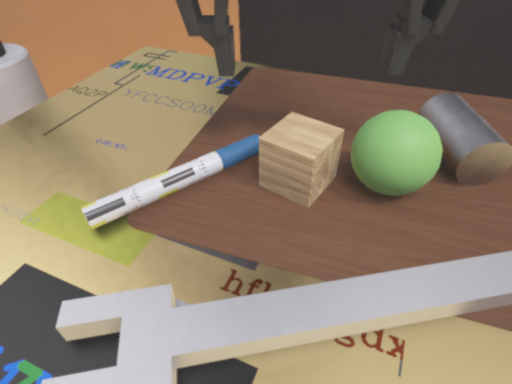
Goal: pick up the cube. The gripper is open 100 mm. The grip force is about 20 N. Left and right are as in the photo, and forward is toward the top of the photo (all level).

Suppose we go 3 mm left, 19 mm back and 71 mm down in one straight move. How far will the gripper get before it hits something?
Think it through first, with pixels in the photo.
Path of the gripper's tip: (308, 69) to (299, 169)
Height above the table: 74 mm to 4 mm
After 24 mm, a finger hits the ball at (393, 110).
Answer: About 24 mm
